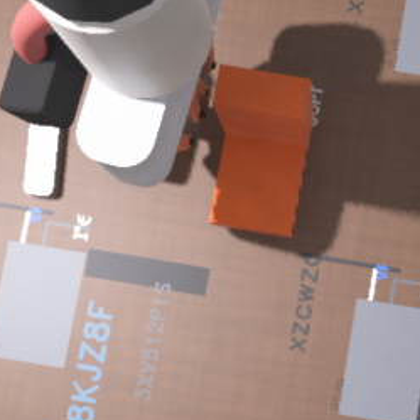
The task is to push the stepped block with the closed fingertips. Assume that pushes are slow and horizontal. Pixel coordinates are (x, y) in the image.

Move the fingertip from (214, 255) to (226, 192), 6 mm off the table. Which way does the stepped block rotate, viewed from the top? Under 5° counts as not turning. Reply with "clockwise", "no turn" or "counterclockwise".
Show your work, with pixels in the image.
In the image, it goes mostly up.
The center of mass is at (264, 132). Projected to the push's height, it's at (266, 141).
The push's line passes left of the center of mass.
Pushing up, left of the center of mass, turns it clockwise.
Answer: clockwise
